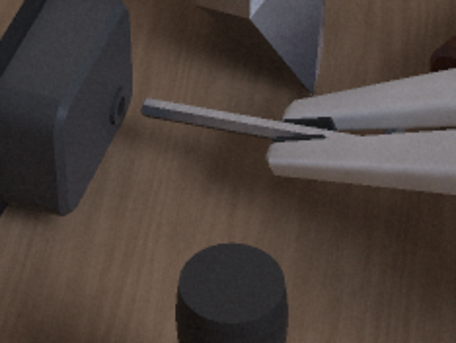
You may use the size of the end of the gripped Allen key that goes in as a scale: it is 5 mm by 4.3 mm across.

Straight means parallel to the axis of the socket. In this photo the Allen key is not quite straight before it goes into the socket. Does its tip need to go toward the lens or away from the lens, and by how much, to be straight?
Toward the lens, 8.1°
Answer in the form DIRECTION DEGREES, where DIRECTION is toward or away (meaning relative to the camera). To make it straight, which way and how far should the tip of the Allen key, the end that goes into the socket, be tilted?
toward 8.1
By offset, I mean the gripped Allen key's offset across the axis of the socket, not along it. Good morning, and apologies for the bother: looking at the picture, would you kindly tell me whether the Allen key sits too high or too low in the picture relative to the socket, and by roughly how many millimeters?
Too high, by 1.2 mm
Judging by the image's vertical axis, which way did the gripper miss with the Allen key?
Up
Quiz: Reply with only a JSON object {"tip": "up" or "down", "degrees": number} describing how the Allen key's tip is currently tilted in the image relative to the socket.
{"tip": "down", "degrees": 2.6}
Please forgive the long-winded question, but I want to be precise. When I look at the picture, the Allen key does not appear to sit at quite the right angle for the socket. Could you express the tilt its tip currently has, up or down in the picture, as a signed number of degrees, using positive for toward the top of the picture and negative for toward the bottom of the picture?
-2.6°
